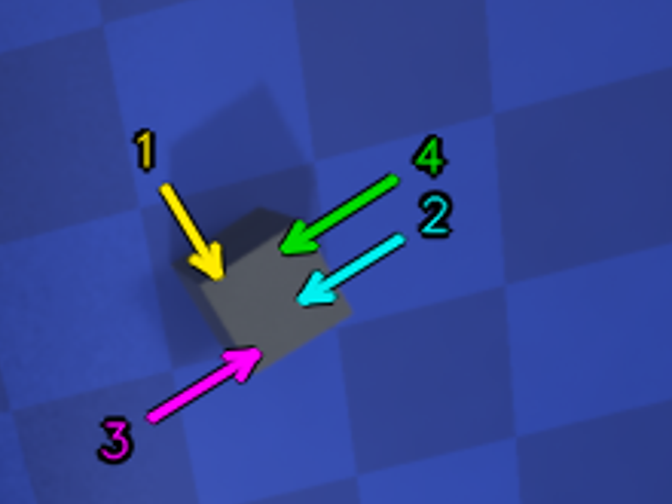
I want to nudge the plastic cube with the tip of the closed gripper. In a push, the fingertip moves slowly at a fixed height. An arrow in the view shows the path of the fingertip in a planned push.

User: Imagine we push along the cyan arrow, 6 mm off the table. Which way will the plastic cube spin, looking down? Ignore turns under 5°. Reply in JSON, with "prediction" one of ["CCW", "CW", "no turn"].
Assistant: {"prediction": "CW"}
